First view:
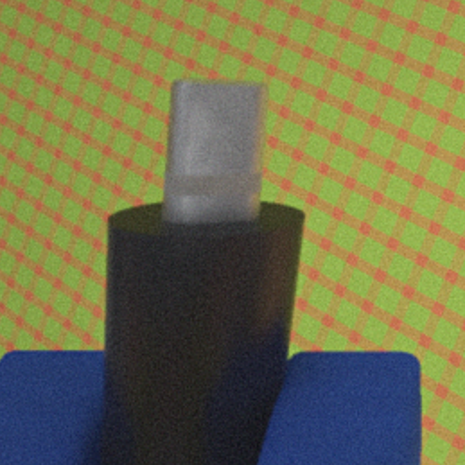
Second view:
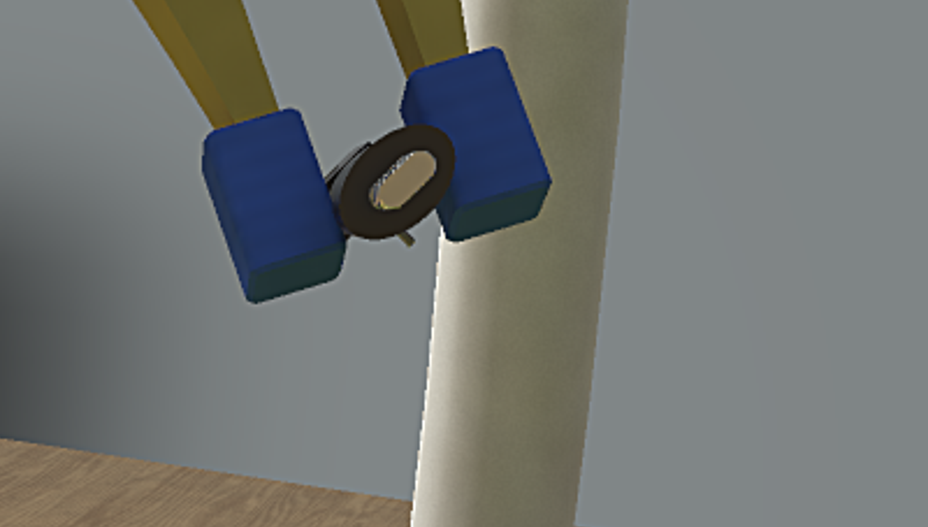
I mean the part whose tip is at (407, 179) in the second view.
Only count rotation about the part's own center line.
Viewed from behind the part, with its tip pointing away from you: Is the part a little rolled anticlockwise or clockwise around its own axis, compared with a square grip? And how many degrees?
Clockwise, 28°
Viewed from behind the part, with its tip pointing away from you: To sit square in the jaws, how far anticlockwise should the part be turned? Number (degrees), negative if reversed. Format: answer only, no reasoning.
+28
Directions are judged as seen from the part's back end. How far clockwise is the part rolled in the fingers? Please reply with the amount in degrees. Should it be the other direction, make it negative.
+28
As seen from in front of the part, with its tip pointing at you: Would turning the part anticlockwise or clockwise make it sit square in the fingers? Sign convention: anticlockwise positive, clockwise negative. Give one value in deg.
-28
